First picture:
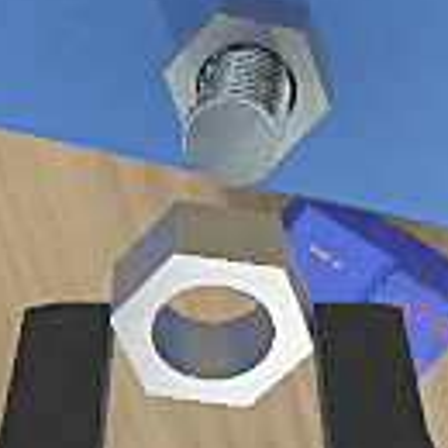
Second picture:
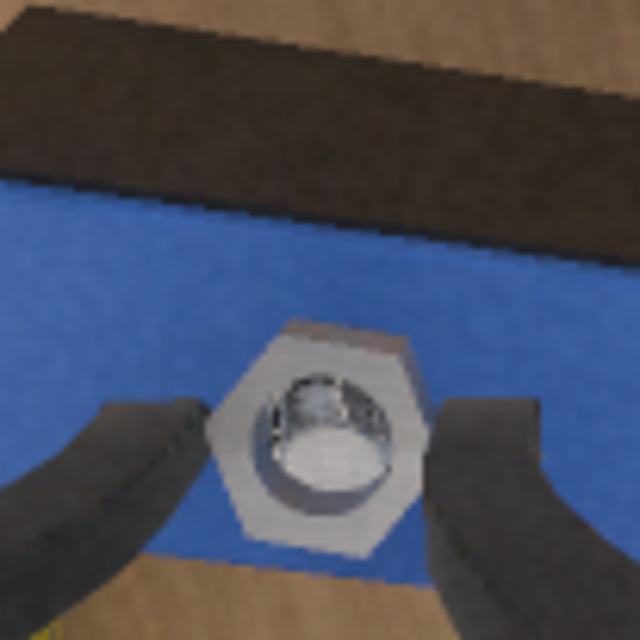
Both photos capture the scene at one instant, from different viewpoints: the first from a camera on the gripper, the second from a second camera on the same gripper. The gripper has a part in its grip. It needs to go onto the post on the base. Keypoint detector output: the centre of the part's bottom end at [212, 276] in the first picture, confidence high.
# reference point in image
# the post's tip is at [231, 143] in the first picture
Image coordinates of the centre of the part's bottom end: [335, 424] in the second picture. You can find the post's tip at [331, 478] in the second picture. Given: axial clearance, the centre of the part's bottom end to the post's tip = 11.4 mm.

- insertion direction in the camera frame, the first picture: [0.14, -0.44, 0.89]
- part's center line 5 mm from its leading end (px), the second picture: [327, 437]
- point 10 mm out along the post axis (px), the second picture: [334, 517]
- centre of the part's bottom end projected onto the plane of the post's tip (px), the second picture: [332, 384]
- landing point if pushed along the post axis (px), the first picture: [227, 218]
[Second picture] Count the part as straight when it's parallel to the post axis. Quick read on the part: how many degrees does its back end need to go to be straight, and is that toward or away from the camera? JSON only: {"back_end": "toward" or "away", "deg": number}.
{"back_end": "away", "deg": 6}
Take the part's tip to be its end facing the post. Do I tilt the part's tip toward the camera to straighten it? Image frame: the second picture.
Yes.
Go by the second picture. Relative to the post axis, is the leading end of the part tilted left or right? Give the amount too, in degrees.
right, 7 degrees
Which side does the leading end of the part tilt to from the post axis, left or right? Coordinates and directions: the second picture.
right
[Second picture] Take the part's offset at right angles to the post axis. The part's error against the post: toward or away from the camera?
Toward
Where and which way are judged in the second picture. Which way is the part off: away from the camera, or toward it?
toward
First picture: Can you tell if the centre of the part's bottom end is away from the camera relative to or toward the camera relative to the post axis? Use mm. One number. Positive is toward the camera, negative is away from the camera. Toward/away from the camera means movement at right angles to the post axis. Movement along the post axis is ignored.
-8.1
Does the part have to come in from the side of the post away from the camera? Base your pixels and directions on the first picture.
Yes
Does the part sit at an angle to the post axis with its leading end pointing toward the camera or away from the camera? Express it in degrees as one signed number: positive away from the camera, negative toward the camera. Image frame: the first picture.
-4
